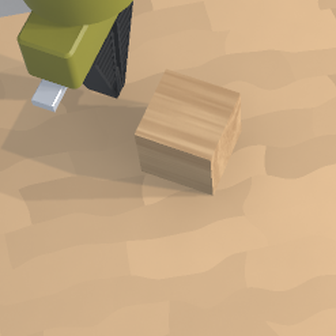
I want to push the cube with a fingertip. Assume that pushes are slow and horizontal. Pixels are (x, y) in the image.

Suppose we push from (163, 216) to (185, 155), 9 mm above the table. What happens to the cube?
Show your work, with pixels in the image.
In the image, it goes mostly up.
The center of mass is at (189, 132). Projected to the push's height, it's at (190, 142).
The push's line passes through the center of mass.
Pushing up, through the center of mass, slides it with almost no turn.
Answer: It slides along with almost no turn.
